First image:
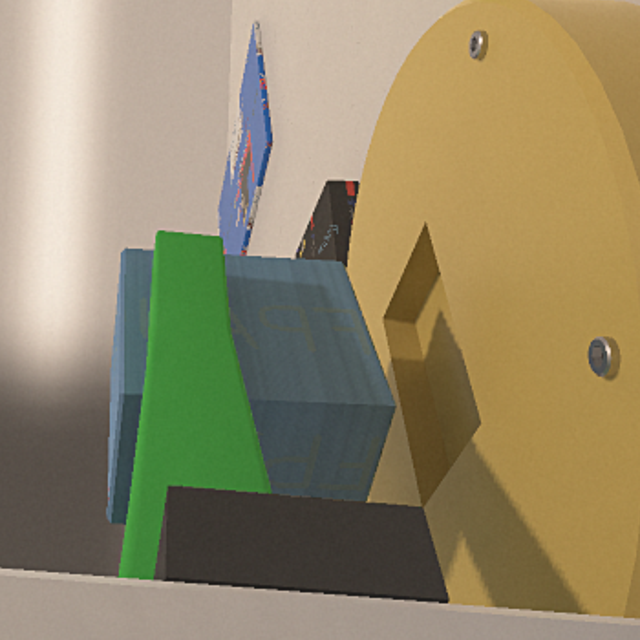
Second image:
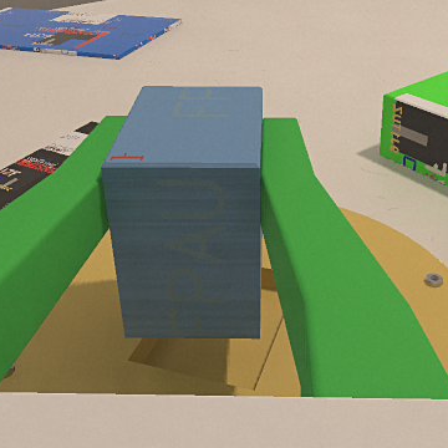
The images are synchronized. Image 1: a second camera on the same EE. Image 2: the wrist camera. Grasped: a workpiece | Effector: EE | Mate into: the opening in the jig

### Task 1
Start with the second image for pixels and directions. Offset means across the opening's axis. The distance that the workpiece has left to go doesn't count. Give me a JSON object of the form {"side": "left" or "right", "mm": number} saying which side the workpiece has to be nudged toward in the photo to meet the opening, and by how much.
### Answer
{"side": "right", "mm": 3.7}
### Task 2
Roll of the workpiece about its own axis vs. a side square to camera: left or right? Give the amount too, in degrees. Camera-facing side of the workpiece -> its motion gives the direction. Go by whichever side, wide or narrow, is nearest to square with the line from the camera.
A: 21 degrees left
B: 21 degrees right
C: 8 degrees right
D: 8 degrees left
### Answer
D
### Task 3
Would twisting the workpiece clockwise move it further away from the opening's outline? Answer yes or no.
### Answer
No
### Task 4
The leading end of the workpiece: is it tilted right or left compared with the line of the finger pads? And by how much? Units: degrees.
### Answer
0 degrees
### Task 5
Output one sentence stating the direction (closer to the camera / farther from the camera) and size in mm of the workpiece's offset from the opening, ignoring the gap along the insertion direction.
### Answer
The workpiece is 2.5 mm closer to the camera.
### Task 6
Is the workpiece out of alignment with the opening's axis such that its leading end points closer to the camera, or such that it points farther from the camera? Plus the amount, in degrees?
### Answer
1 degree farther
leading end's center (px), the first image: (351, 388)
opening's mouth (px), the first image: (424, 362)
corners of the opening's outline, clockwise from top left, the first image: (425, 220), (481, 423), (422, 509), (382, 318)
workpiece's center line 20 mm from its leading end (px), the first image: (230, 382)
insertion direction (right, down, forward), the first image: [1.00, 0.05, 0.08]
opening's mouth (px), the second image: (221, 313)
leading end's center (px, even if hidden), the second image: (202, 280)
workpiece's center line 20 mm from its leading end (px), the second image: (197, 202)
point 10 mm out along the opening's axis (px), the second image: (218, 279)
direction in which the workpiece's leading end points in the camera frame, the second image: [0.00, 0.89, 0.46]
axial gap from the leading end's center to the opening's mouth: 12.2 mm
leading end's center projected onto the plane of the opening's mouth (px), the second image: (205, 323)
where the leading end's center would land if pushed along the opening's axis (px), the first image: (424, 390)
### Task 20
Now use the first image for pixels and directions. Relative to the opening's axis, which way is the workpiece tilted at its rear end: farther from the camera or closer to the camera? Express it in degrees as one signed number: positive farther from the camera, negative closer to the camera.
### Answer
-1
